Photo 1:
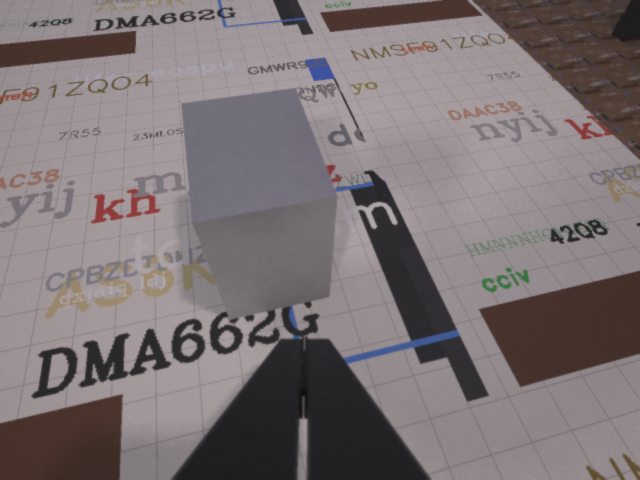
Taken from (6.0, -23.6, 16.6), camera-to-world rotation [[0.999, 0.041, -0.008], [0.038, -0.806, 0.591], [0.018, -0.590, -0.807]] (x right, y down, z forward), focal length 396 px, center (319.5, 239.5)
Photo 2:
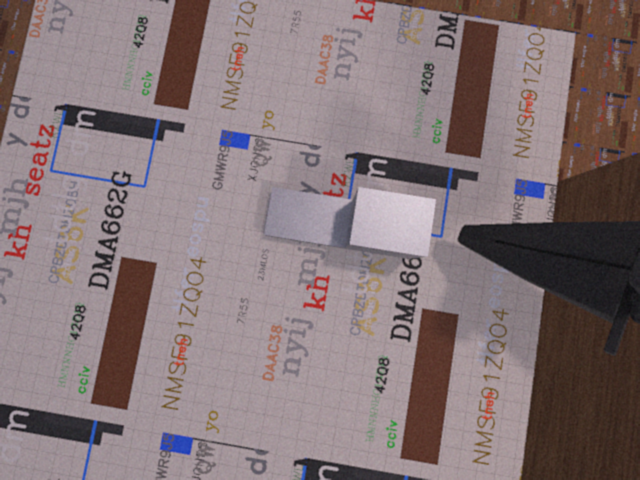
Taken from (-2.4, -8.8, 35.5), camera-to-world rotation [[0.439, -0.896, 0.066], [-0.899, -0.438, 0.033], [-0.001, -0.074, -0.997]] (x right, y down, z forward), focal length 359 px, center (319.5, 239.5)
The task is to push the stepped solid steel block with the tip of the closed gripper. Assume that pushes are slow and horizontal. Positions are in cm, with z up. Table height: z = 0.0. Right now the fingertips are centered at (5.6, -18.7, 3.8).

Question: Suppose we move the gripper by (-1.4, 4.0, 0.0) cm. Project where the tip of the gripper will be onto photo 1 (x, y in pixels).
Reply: (274, 248)

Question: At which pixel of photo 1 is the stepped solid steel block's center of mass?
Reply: (257, 193)

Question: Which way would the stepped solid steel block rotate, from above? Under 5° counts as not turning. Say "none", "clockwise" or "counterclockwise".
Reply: none

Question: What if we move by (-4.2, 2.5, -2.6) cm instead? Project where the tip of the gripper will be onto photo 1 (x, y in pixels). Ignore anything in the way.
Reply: (209, 311)

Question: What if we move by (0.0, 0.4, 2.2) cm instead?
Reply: (304, 307)
